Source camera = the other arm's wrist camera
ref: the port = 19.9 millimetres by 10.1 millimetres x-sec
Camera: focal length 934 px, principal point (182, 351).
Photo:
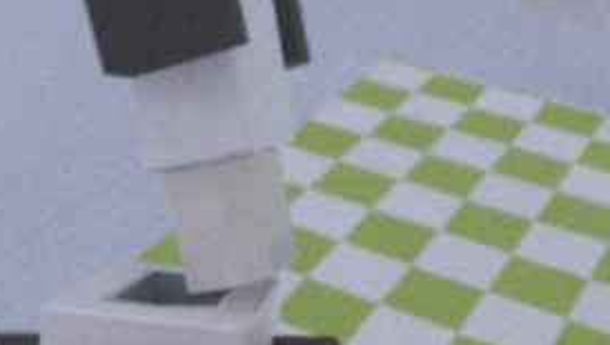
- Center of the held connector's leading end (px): (249, 273)
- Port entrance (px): (174, 288)
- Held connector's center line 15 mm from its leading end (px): (226, 151)
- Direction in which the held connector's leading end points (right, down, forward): [0.20, 0.96, 0.21]
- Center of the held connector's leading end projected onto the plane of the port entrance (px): (248, 286)
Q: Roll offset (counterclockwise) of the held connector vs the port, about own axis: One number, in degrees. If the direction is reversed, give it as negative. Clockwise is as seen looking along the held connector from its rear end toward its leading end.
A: -6
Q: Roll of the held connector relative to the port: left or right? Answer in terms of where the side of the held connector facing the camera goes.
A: Left
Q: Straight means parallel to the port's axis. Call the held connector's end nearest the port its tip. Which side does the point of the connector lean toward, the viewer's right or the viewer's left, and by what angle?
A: The viewer's right, 15°
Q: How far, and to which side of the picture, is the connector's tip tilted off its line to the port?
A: 15° to the right
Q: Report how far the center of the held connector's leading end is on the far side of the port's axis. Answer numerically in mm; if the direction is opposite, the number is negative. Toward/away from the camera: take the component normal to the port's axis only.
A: 4.7
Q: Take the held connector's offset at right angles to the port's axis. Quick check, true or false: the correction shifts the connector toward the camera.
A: True
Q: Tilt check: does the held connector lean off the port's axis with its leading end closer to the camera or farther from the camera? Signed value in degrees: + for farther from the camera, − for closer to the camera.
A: -2
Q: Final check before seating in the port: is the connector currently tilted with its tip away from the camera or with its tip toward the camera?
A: It is tilted with its tip 2° toward the camera.
